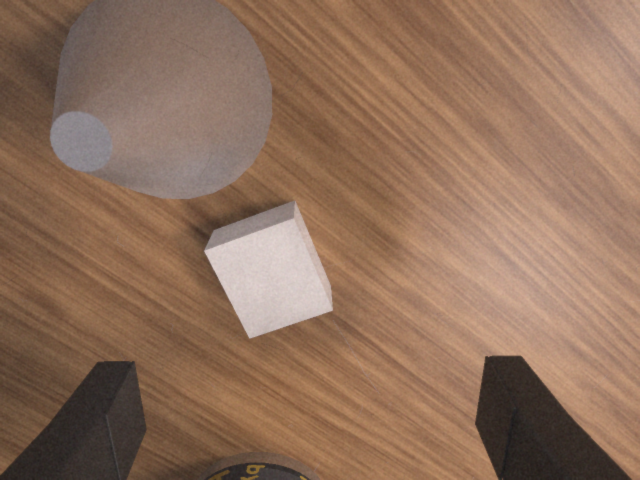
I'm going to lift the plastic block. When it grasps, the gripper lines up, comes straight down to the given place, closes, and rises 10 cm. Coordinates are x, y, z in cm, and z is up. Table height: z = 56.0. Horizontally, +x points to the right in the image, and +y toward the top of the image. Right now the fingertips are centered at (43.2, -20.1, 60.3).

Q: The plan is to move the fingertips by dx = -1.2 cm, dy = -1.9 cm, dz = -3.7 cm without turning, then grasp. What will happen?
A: The fingers miss it, and close on air.
